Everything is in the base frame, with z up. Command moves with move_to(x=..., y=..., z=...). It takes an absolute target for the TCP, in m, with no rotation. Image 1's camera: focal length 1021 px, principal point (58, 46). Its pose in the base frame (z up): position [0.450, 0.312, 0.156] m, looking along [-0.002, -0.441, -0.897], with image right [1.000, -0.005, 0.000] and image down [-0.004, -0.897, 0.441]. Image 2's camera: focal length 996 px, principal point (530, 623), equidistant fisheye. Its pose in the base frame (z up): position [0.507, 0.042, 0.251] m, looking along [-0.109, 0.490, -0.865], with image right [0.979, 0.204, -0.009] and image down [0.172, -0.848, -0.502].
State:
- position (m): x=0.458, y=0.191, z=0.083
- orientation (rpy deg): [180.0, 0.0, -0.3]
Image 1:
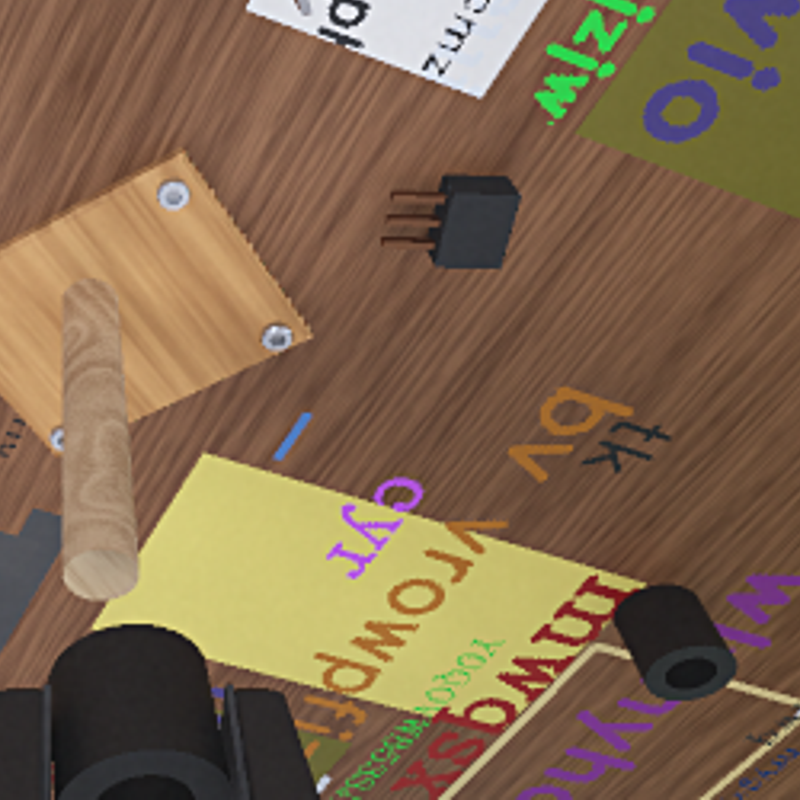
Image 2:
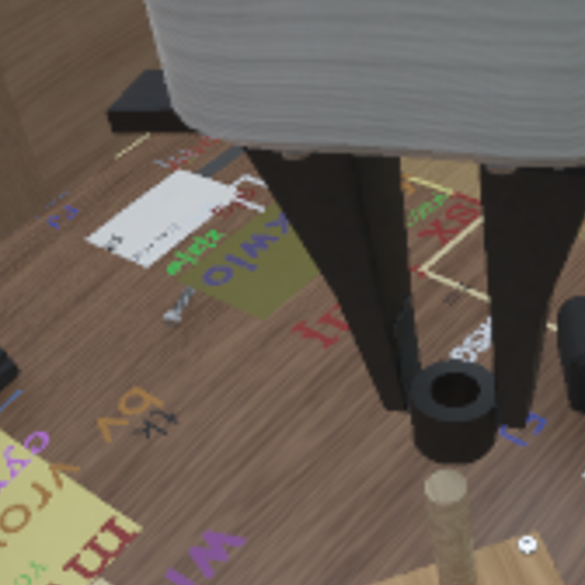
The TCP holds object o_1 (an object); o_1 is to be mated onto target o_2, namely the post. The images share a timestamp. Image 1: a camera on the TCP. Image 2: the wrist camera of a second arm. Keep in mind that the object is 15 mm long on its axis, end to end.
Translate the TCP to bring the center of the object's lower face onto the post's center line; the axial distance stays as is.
move_to(x=0.455, y=0.188, z=0.083)
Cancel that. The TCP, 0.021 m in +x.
move_to(x=0.479, y=0.191, z=0.083)
